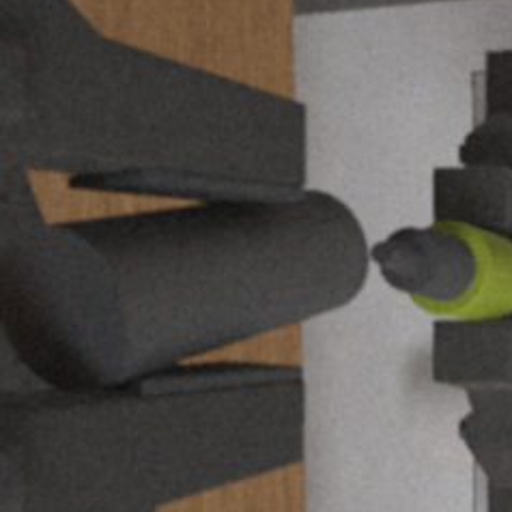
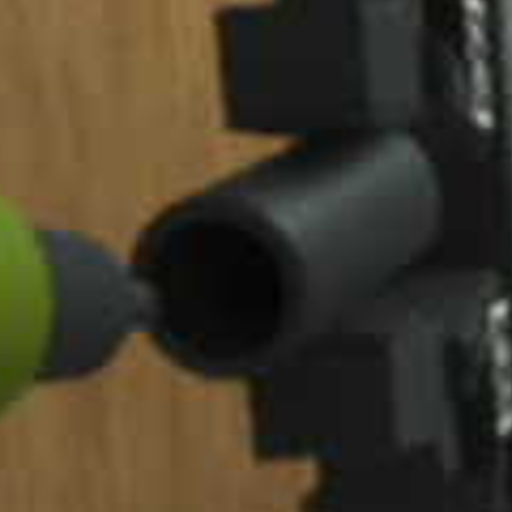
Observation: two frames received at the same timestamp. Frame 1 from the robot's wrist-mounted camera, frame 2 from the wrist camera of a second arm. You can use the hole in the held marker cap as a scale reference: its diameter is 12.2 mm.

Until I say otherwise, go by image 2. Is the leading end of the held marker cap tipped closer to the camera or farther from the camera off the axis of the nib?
Closer
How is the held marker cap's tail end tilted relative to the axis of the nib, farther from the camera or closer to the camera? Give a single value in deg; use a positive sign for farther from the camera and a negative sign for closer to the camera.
+7
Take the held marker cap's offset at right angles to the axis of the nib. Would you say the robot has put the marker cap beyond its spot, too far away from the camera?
Yes
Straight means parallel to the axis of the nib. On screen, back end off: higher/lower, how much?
Higher, 16°
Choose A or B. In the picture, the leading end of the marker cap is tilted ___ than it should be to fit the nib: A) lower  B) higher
A
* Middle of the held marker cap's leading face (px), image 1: x=318, y=250
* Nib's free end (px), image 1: x=381, y=252
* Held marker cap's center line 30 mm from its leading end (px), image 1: x=115, y=297
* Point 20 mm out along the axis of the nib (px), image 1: x=296, y=232
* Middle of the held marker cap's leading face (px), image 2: x=216, y=291
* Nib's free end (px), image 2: x=137, y=306
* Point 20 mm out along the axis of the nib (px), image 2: x=274, y=306
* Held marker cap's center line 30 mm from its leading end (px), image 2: x=344, y=210
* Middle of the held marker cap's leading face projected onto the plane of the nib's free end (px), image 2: x=121, y=289
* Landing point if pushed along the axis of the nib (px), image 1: x=371, y=261
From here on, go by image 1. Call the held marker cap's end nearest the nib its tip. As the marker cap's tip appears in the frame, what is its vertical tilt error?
Tip tilted up
